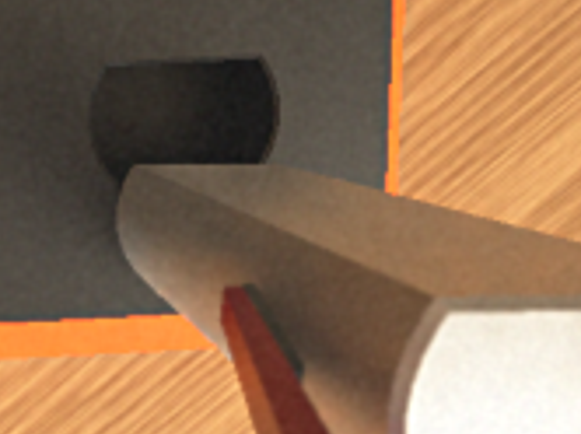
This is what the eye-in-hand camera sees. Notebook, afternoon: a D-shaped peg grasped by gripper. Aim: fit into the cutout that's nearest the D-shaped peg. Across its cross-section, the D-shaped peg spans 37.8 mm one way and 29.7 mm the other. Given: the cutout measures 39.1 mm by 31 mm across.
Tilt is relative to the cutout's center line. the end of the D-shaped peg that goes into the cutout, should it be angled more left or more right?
right
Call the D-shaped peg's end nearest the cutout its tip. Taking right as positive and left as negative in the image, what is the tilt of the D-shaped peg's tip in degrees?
-4°
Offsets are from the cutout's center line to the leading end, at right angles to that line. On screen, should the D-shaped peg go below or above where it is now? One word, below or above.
above
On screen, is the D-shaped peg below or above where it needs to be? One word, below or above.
below
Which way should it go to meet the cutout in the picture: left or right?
Left
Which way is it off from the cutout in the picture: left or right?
Right
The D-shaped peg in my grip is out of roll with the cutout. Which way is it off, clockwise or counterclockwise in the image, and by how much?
Clockwise, by 3°.
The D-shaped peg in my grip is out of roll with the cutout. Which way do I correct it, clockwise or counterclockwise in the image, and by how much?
Counterclockwise, by 3°.
